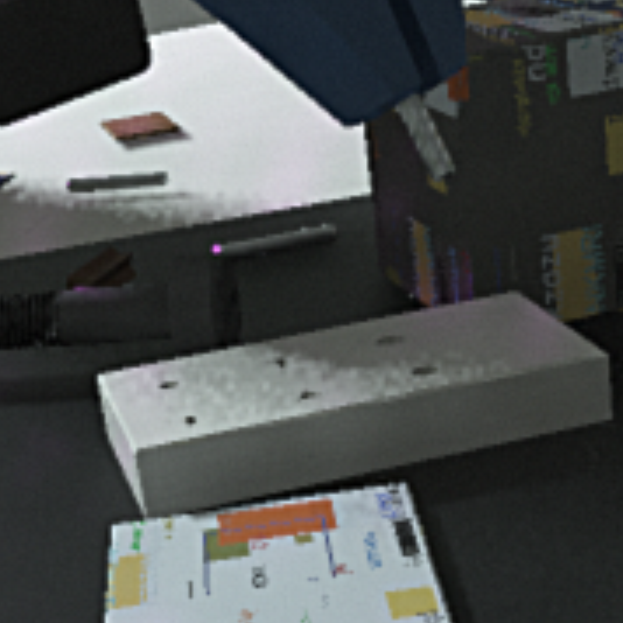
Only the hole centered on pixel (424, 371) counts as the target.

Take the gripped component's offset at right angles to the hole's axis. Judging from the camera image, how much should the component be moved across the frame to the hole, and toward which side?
7.0 mm toward the left
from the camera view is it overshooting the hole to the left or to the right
to the right
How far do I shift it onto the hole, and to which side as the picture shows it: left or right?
7.0 mm to the left
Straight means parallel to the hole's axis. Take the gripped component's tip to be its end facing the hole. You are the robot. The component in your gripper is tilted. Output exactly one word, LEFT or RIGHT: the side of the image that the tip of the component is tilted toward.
RIGHT
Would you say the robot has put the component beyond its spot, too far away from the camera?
Yes
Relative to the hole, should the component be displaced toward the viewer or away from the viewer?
Toward the viewer
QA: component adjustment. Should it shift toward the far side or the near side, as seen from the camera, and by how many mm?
Near side, 3.9 mm
